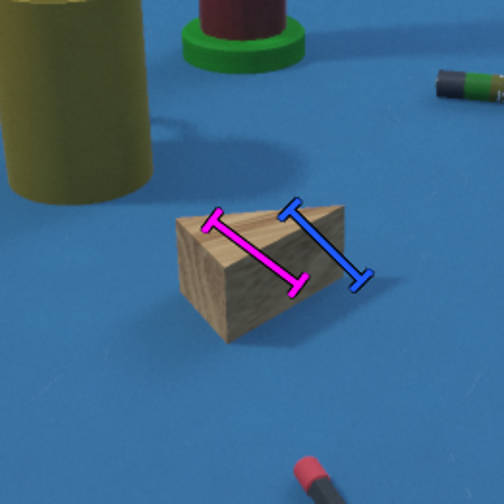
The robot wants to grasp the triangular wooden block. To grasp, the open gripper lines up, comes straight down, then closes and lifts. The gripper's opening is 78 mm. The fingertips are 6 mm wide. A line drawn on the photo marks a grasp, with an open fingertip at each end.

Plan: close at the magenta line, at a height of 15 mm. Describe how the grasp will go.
It's held firmly, and lifts cleanly.
